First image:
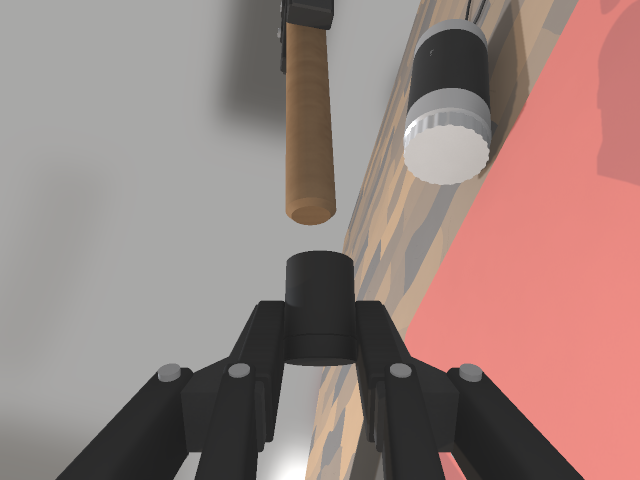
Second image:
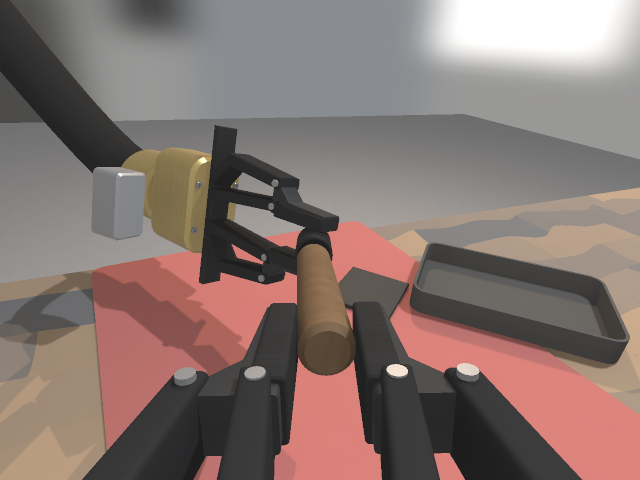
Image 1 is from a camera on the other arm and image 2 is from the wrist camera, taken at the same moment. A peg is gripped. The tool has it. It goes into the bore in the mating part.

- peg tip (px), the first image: (311, 216)
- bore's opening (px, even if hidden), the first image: (319, 262)
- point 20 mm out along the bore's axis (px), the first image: (319, 207)
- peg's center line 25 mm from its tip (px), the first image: (309, 155)
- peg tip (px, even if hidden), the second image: (313, 258)
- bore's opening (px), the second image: (313, 255)
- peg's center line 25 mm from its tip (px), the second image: (315, 273)
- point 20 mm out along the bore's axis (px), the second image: (313, 266)
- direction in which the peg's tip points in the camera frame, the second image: [-0.06, -0.22, 0.97]
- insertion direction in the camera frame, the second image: [-0.02, -0.25, 0.97]
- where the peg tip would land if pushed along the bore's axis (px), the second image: (313, 250)
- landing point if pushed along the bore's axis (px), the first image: (310, 261)
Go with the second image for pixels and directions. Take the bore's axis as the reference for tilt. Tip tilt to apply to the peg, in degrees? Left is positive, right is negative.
-2.3°
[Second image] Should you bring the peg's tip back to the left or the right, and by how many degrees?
The right, 2.3°
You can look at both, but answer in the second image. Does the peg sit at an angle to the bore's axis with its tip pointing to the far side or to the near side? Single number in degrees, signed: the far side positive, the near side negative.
1.5
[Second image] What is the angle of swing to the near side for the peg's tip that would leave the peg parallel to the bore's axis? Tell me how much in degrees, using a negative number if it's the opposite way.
1.5
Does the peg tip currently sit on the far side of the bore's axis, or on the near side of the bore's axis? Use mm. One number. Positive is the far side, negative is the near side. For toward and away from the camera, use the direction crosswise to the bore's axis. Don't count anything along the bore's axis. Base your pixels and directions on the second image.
-3.1
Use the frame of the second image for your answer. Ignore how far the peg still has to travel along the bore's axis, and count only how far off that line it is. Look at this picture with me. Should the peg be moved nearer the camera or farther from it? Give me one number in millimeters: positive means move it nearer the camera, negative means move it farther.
-3.1 mm
